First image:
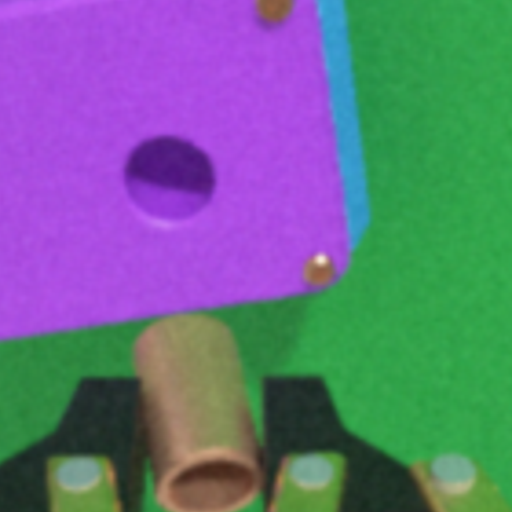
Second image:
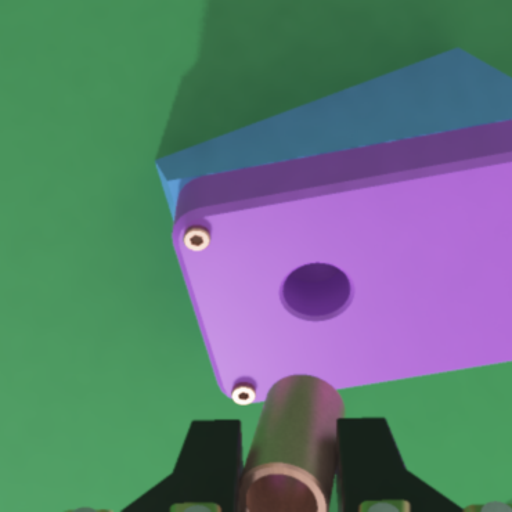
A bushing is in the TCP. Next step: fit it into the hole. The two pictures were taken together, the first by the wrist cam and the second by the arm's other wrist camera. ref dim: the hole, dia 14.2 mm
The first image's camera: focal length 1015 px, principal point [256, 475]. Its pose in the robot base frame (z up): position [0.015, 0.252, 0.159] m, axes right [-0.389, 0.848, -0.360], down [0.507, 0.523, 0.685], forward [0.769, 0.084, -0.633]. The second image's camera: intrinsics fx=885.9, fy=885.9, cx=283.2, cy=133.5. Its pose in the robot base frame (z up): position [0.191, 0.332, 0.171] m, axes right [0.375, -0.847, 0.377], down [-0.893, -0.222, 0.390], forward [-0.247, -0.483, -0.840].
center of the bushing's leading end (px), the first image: [184, 351]
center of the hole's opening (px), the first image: [169, 183]
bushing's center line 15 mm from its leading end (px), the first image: [201, 438]
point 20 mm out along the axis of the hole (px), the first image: [159, 250]
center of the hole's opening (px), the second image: [316, 292]
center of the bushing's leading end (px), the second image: [304, 409]
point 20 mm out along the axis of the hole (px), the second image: [323, 360]
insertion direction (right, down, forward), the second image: [-0.03, -0.49, 0.87]
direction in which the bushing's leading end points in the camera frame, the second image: [0.17, -0.32, 0.93]
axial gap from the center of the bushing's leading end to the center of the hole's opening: 37 mm
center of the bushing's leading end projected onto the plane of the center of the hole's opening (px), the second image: [296, 272]
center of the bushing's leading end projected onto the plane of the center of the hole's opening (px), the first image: [197, 213]
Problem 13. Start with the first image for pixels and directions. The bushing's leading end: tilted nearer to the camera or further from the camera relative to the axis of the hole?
nearer
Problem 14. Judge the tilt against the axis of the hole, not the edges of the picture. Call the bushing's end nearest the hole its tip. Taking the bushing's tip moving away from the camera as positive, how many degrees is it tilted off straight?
-8.6°
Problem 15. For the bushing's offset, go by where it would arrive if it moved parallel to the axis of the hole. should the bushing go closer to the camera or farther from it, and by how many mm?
closer to the camera, 4 mm
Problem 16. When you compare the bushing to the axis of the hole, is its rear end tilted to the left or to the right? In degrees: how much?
right, 12.6°
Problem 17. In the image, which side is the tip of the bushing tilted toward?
Left
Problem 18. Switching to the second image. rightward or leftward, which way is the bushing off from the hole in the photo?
leftward
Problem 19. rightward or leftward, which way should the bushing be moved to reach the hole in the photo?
rightward
